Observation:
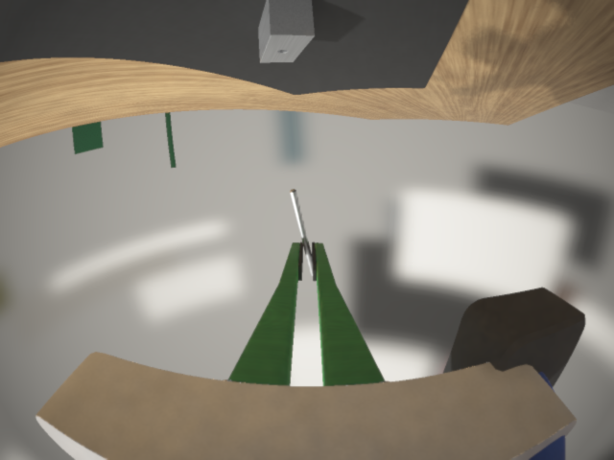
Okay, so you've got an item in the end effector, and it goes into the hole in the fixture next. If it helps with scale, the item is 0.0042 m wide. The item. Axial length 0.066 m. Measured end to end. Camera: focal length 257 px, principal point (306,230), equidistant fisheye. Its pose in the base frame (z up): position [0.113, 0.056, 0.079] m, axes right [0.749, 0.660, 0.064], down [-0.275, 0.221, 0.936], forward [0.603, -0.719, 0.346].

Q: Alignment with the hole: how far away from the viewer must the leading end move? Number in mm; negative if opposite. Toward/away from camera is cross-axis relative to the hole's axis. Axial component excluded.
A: 0.7
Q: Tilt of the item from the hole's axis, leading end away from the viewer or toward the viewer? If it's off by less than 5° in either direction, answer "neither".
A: toward
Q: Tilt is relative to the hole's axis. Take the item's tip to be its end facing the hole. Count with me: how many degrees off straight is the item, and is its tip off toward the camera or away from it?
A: 9.9 degrees, toward the camera.
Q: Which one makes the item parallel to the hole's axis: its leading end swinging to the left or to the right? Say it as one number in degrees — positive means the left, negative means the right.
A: -8.6
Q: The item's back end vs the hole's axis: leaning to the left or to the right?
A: right
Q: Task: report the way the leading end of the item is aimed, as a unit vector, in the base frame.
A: [-0.22, 0.04, -0.97]
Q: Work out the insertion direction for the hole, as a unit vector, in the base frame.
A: [0.00, 0.00, -1.00]
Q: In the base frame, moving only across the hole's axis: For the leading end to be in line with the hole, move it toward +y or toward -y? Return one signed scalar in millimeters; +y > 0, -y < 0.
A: -0.6
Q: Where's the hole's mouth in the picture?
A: (282,51)
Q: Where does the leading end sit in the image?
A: (292,189)
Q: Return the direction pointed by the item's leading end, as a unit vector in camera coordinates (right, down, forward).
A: [-0.20, -0.84, -0.50]
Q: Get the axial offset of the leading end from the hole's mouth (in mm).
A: 81.9
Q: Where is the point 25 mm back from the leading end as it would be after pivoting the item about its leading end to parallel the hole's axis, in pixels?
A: (295,230)
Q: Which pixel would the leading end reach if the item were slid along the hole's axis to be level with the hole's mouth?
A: (282,51)
